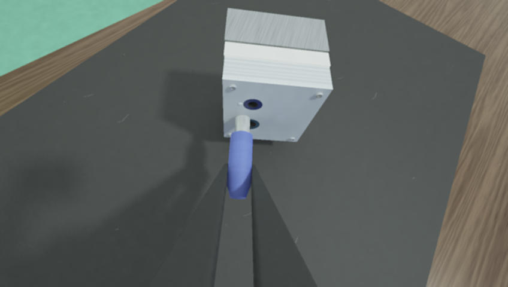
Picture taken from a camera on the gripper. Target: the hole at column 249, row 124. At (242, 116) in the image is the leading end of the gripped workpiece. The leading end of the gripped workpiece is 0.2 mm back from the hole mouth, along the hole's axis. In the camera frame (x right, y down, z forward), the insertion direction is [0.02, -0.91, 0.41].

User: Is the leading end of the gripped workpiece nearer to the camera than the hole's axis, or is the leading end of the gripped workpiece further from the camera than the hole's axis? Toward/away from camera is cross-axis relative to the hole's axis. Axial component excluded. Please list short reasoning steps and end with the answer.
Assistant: Tip at (242, 116), hole at (249, 124)
Gap along the axis ≈ 0.2 mm
Pushed straight in, it lands at (242, 116)
Its miss has a component of 7.5 px nearer to the camera
Scale that way ≈ 0.74 px/mm
Offset = 7.5 / 0.74 = 10.1 mm
Final answer: nearer
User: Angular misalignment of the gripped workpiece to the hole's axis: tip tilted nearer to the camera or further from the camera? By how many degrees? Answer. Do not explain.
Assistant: nearer, 1°
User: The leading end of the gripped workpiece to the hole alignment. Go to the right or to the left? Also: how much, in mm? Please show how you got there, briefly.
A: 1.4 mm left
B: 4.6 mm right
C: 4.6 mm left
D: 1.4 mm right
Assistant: Tip at (242, 116), hole at (249, 124)
Gap along the axis ≈ 0.2 mm
Pushed straight in, it lands at (242, 116)
Its miss has a component of 6.6 px to the left
Scale that way ≈ 1.45 px/mm
Offset = 6.6 / 1.45 = 4.6 mm
Final answer: B
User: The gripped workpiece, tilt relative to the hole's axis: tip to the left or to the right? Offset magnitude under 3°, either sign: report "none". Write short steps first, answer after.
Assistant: Tip at (242, 116)
50 mm back along its center line: (238, 191)
If it were straight, that would be at (239, 191)
The difference has a component of 1.1 px to the left
At about 1.73 px/mm, that's 1.1 / 1.73 = 0.6 mm
Its back end leans asin(0.6 / 50) = 1° that way, so its tip points to the right
Final answer: none
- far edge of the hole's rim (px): (249, 127)
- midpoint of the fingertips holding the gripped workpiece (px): (239, 168)
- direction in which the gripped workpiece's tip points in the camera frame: [0.03, -0.92, 0.39]
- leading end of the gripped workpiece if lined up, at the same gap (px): (249, 124)
